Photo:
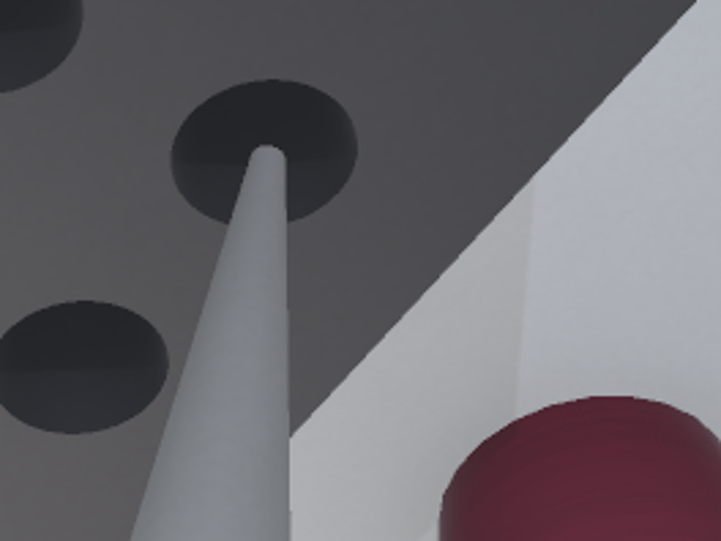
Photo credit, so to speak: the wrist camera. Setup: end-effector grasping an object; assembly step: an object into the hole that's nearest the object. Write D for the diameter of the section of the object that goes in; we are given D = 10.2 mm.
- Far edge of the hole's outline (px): (278, 225)
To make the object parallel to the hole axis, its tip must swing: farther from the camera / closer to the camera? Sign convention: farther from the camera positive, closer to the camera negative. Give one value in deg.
-4
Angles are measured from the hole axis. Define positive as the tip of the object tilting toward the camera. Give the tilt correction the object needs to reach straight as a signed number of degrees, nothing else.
4
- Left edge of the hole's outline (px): (171, 173)
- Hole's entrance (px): (264, 154)
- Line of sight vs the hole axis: 40 deg
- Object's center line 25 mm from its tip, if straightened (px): (330, 474)
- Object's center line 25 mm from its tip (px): (223, 461)
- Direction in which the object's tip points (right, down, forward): [0.12, -0.50, 0.86]
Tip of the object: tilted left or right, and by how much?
Right by 12°
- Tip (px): (268, 159)
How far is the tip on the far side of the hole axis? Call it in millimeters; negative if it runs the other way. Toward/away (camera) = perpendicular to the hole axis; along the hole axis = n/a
-1
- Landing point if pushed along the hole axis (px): (264, 140)
